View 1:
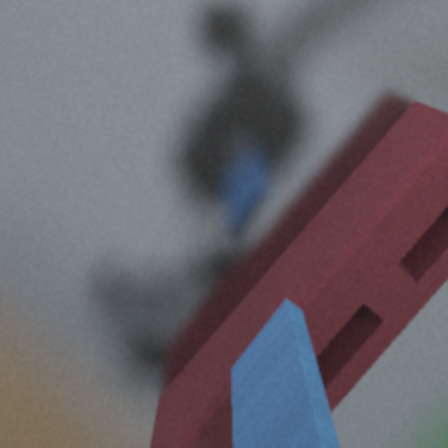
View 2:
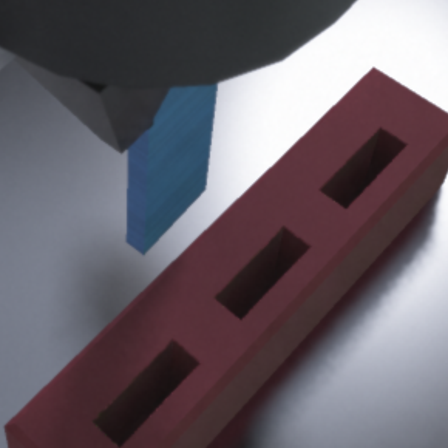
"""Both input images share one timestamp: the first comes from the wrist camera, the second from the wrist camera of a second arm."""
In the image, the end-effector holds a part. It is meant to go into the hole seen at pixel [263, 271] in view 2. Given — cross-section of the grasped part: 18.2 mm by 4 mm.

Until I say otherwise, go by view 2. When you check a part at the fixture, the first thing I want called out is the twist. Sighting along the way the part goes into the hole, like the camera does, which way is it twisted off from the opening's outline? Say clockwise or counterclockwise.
counterclockwise
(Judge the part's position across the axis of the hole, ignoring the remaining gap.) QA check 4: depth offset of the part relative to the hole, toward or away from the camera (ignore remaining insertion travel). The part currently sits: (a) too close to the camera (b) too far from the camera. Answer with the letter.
b
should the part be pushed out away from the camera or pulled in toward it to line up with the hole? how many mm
pulled in toward the camera, 4.3 mm
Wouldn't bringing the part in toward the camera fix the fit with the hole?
Yes
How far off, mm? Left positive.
18.2 mm
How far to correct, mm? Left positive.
-18.2 mm
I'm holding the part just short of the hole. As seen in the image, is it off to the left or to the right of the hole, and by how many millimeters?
To the left, 18.2 mm
